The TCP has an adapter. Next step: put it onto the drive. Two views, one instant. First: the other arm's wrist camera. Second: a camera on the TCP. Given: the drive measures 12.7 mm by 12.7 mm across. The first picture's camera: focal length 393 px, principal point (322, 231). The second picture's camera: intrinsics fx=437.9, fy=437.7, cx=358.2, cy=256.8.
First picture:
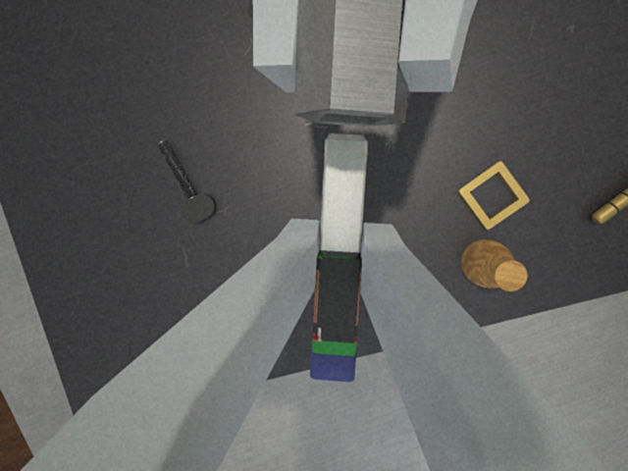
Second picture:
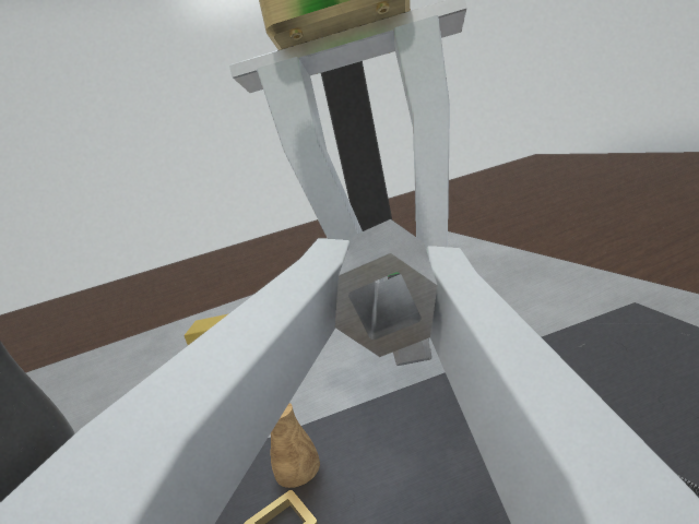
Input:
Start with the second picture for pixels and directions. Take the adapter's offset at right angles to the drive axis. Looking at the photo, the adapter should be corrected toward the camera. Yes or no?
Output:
No
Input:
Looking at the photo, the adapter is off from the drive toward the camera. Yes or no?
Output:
Yes
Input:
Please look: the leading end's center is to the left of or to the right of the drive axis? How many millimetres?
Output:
Left, 6.4 mm
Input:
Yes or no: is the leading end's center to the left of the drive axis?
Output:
Yes
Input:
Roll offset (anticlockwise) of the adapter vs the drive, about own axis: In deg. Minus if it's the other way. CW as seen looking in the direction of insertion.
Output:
11
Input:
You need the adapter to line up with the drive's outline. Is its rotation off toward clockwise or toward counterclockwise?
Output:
It's off toward counterclockwise.
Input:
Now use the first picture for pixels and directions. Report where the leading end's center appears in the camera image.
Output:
(350, 119)
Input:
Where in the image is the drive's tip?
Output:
(346, 135)
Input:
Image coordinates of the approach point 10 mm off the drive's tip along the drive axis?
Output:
(348, 102)
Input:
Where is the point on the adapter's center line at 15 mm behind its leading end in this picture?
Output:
(354, 49)
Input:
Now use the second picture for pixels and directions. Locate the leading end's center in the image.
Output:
(386, 258)
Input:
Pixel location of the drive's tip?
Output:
(410, 349)
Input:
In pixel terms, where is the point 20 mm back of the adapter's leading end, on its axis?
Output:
(385, 278)
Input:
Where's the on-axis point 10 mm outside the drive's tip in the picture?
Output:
(412, 364)
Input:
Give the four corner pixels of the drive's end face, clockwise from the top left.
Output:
(392, 338), (422, 332), (429, 360), (399, 365)
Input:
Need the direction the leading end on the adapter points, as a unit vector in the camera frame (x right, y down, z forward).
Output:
[0.07, -0.27, 0.96]
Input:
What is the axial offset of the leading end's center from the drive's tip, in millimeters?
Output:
0.5 mm
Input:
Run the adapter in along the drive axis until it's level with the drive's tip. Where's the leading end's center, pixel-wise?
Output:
(386, 258)
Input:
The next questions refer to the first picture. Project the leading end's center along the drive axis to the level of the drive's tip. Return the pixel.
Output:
(350, 121)
